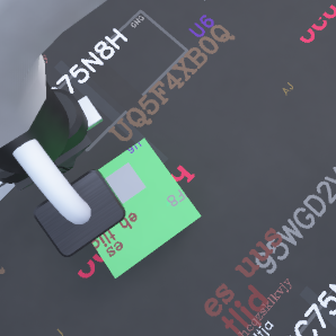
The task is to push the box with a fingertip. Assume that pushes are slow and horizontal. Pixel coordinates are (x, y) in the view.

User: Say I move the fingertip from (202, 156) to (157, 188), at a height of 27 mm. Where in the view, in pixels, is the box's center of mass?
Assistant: (131, 207)

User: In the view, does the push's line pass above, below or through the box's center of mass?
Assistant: Through it

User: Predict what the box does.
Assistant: It slides along with almost no turn.
